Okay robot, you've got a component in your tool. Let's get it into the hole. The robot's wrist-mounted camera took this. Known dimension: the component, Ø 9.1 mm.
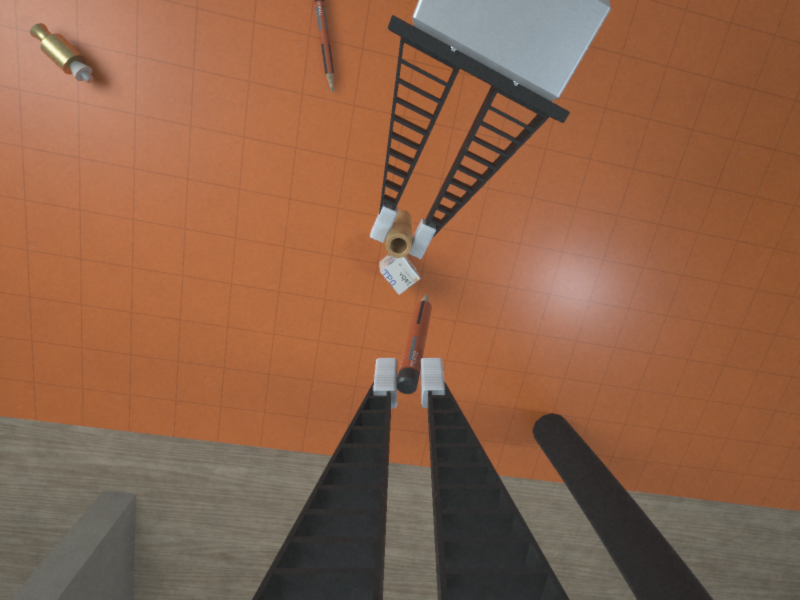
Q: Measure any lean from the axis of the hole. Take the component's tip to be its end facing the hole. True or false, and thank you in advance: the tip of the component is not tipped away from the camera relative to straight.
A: False
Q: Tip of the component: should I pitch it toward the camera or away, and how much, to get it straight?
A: Toward, 3°
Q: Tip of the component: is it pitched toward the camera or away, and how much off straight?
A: Away, 3°
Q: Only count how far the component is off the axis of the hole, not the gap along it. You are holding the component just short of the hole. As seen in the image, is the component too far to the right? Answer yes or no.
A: Yes
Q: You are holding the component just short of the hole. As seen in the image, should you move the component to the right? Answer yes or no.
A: No
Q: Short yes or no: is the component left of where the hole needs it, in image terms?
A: No
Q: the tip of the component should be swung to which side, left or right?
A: left
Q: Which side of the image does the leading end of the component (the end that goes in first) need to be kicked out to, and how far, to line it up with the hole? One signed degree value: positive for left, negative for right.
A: 7°
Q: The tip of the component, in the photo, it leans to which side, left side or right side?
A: right
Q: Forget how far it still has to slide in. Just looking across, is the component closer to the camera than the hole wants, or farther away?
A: farther away
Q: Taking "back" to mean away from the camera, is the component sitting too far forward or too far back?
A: too far back
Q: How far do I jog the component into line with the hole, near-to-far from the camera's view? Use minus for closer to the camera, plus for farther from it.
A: -25.8 mm
